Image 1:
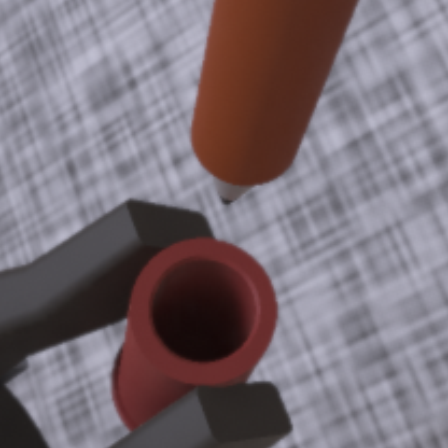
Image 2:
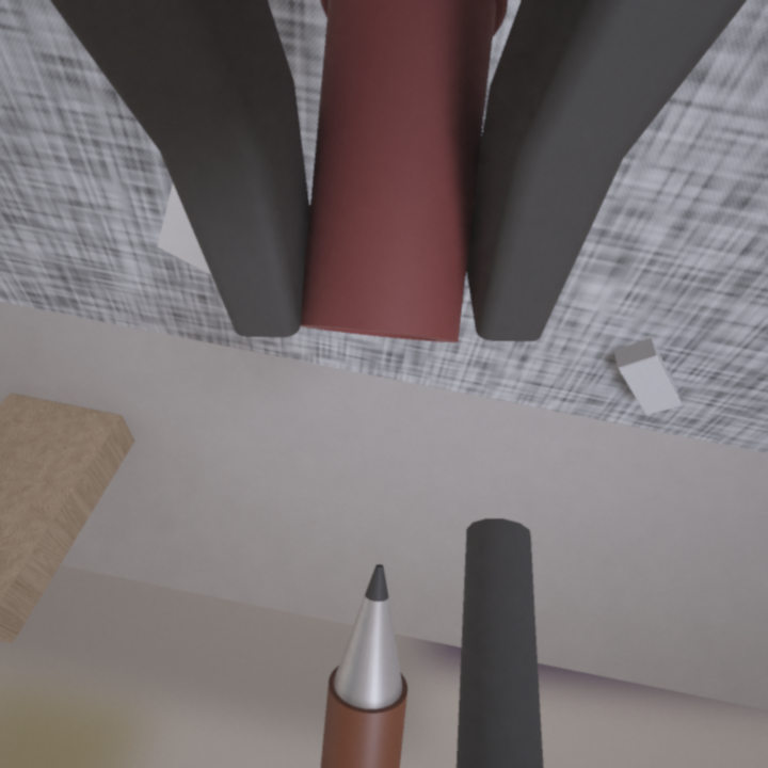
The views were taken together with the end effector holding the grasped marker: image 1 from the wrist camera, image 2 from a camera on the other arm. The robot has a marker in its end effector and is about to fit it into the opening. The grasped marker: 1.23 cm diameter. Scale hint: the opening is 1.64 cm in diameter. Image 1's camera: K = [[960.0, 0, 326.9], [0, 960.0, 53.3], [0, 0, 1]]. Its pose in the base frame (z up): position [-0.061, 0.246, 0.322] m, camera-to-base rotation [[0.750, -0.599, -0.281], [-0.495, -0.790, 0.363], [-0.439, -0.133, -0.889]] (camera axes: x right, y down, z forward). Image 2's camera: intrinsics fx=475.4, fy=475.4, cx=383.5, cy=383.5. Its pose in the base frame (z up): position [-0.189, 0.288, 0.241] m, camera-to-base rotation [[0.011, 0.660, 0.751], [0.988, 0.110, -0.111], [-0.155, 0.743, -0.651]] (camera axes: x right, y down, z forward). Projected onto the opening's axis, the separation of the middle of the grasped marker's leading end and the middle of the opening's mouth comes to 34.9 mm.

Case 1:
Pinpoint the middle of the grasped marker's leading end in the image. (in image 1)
(226, 201)

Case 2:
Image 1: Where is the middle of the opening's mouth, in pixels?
(204, 308)

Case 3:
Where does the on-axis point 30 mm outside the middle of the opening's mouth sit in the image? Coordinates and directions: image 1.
(230, 240)

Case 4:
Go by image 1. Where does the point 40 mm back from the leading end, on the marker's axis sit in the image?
(274, 34)

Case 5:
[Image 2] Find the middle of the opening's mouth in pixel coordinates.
(378, 334)

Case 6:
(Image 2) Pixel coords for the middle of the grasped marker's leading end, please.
(379, 565)

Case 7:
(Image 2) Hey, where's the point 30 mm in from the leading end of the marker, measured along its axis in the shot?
(361, 753)

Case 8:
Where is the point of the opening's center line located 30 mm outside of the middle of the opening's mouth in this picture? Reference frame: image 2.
(358, 532)

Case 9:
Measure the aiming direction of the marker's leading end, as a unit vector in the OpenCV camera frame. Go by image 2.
[0.10, -0.99, -0.05]

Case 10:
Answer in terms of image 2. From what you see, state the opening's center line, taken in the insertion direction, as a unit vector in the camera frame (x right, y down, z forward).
[0.10, -0.99, -0.07]

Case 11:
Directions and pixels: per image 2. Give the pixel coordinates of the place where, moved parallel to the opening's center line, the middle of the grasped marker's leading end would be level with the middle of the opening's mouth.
(403, 337)

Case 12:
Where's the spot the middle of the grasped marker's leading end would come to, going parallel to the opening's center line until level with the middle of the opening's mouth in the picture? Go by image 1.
(197, 286)

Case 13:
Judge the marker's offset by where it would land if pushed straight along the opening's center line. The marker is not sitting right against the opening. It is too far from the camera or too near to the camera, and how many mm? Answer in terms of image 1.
Too far from the camera, by 3 mm.

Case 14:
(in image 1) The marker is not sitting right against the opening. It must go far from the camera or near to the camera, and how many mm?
Near to the camera, by 3 mm.
